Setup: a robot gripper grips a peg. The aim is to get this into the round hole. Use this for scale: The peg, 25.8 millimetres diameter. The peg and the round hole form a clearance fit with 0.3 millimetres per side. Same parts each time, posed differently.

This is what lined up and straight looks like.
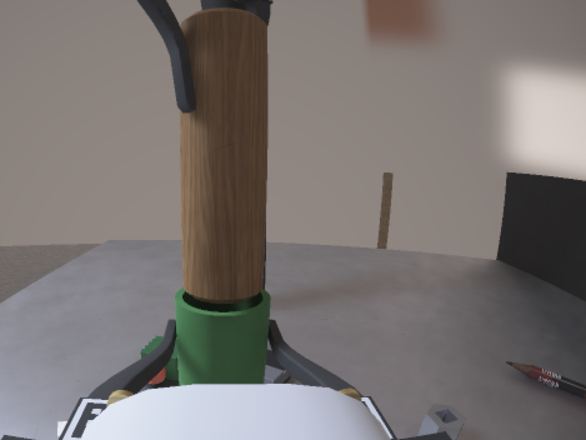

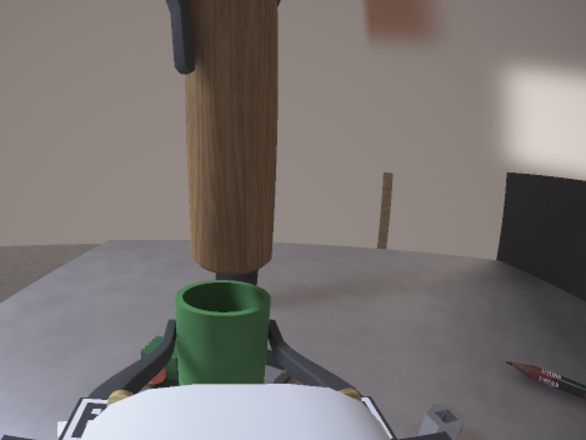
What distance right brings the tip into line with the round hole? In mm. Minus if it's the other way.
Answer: -2.7
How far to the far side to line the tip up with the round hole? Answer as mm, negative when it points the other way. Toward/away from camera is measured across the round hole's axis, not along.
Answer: -2.5
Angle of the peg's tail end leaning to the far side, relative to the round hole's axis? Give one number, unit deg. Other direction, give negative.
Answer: -9.3
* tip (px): (231, 259)
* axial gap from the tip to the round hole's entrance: 11.7 mm

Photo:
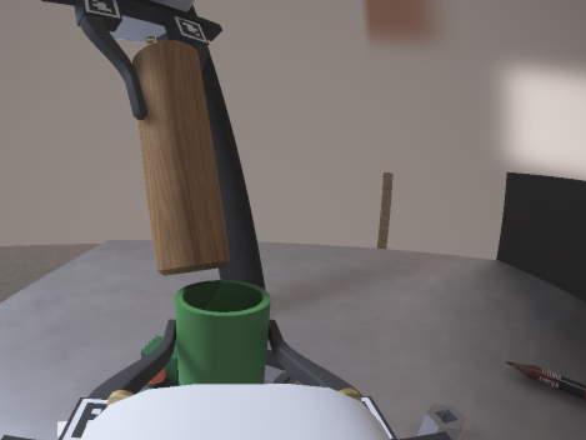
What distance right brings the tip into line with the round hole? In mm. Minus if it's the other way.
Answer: 9.6
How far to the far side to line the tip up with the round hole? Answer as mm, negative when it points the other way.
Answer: -10.3
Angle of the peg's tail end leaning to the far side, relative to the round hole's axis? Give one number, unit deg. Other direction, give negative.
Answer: 16.2
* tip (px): (194, 271)
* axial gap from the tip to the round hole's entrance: 5.2 mm

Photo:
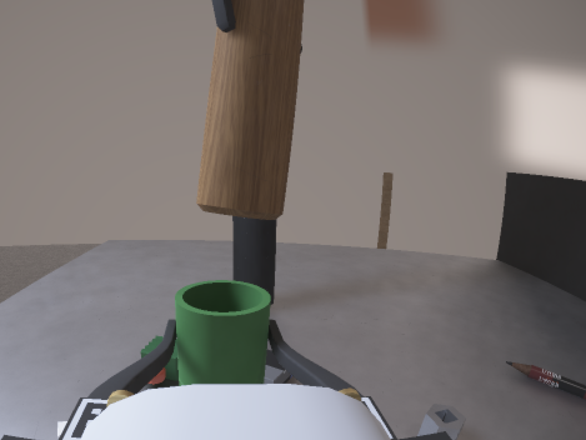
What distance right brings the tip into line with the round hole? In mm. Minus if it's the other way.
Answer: -4.6
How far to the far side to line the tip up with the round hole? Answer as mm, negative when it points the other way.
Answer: 2.8
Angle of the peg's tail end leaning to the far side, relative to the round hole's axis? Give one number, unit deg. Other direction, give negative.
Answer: 5.2
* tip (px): (238, 214)
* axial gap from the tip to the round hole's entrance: 27.1 mm

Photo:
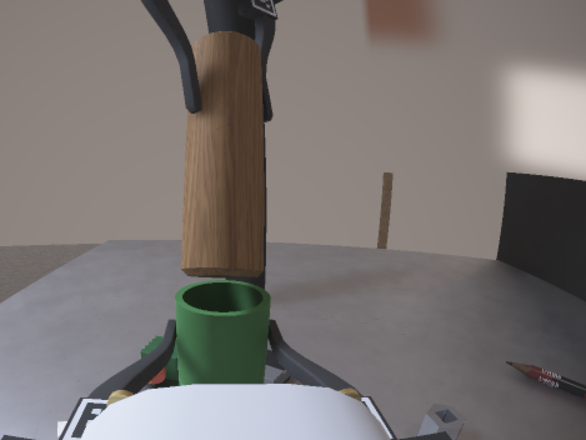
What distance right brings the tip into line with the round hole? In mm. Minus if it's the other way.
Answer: 0.3
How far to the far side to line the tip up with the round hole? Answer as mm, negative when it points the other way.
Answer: 2.2
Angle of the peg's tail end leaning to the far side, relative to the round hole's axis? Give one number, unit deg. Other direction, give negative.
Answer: 20.7
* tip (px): (222, 276)
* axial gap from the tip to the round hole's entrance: 7.2 mm

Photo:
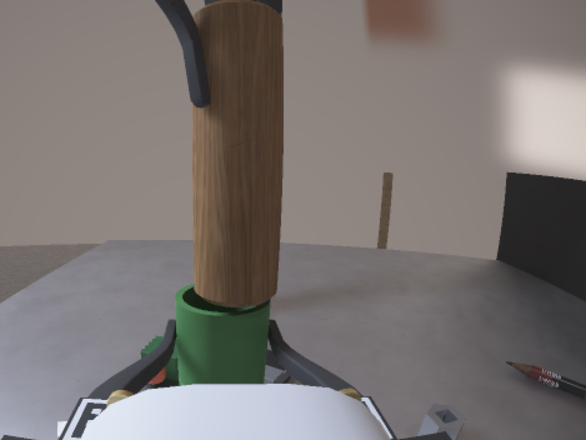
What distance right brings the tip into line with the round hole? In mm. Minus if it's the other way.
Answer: -4.1
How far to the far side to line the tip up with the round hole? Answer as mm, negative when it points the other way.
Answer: 4.3
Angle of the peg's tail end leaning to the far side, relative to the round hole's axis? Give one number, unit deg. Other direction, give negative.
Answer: 0.0
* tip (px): (235, 293)
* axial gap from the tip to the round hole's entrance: 2.5 mm
